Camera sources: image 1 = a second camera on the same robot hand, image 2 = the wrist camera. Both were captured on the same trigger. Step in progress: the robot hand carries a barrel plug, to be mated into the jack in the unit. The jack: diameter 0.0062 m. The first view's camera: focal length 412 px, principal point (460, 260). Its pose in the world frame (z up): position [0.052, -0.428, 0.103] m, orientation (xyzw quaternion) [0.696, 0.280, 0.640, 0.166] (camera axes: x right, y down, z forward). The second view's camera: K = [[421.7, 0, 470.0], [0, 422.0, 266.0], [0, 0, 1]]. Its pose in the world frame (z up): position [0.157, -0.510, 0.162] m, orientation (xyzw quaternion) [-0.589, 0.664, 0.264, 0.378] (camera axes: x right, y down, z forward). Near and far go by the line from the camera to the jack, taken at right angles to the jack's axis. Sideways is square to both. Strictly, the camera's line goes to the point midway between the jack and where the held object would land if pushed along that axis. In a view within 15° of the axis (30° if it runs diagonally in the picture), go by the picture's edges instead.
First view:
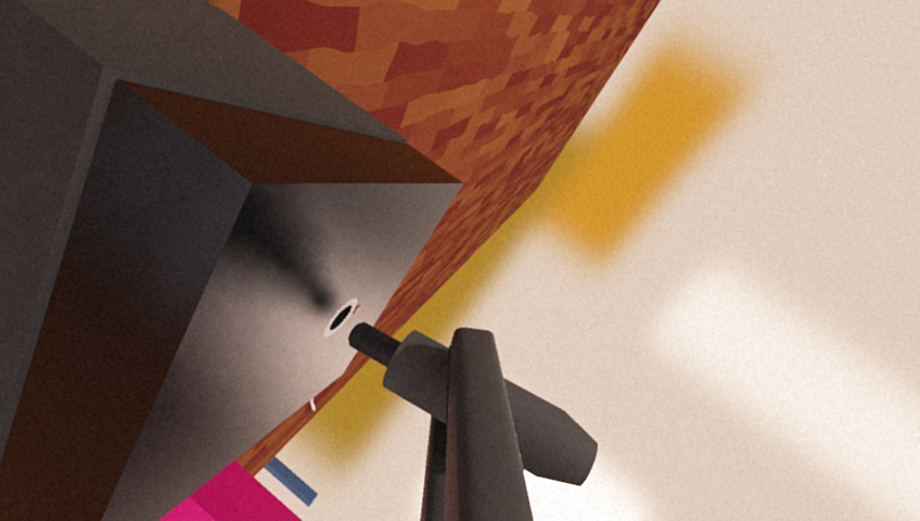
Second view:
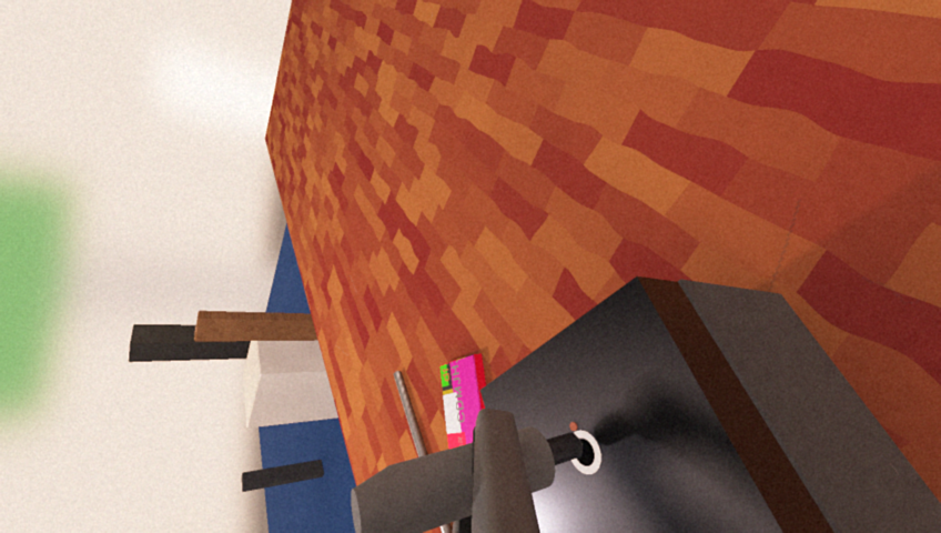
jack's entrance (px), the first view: (340, 317)
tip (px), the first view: (354, 332)
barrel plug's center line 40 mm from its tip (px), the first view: (537, 435)
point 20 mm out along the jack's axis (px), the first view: (420, 381)
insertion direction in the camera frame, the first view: [-0.80, -0.59, 0.13]
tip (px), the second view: (576, 444)
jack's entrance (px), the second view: (584, 452)
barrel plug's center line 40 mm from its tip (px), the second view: (407, 497)
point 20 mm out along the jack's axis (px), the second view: (519, 467)
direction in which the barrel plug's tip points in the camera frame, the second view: [0.89, -0.05, 0.45]
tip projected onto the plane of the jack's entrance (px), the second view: (586, 441)
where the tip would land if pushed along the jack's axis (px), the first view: (341, 321)

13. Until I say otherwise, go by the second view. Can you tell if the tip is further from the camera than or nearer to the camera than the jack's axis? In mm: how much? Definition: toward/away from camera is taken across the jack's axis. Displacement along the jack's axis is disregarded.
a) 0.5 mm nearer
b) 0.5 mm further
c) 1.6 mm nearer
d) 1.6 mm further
c

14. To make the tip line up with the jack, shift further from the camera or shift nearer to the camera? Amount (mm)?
further, 1.6 mm

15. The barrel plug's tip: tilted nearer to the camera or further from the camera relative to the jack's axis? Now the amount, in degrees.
nearer, 11°

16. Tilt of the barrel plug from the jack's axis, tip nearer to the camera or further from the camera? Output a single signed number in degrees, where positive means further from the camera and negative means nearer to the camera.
-11

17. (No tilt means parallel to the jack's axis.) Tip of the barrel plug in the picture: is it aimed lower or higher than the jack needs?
higher

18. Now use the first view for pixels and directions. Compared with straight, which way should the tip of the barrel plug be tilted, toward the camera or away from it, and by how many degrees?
Toward the camera, 8°

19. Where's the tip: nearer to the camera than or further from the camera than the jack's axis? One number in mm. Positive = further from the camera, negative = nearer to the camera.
+2.5
